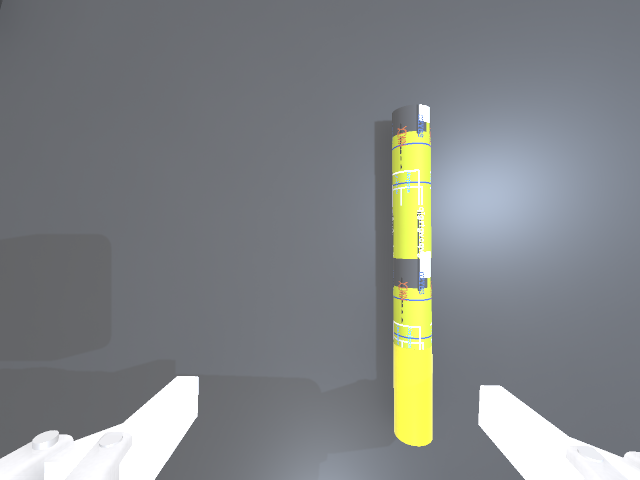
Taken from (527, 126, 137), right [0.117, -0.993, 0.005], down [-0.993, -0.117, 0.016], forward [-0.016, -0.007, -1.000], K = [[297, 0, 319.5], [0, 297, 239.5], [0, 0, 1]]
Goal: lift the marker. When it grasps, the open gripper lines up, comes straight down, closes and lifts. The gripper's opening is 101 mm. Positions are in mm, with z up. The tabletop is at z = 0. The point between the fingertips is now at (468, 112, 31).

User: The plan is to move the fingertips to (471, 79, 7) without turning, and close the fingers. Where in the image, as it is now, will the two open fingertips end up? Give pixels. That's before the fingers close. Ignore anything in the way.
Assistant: (296, 370) and (524, 377)

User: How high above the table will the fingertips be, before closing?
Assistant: 7 mm

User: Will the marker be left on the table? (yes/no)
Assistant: no
